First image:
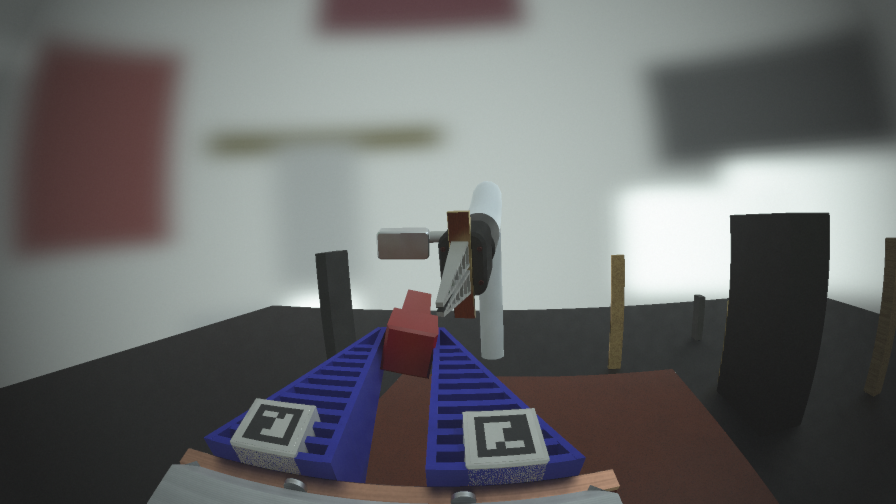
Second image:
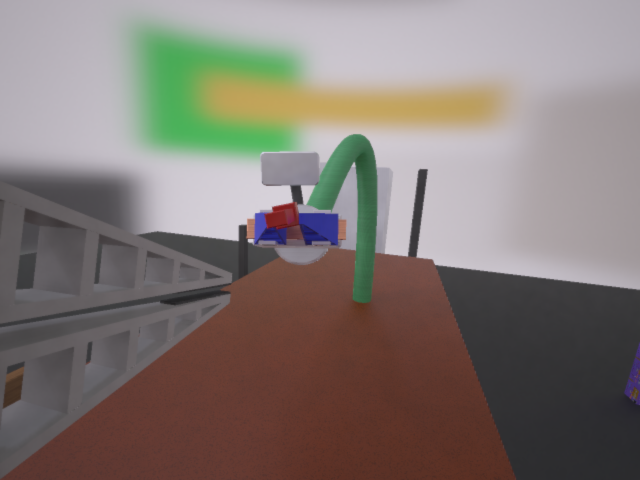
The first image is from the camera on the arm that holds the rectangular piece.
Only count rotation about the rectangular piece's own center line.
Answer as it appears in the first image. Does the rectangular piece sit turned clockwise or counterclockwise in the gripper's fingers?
Clockwise
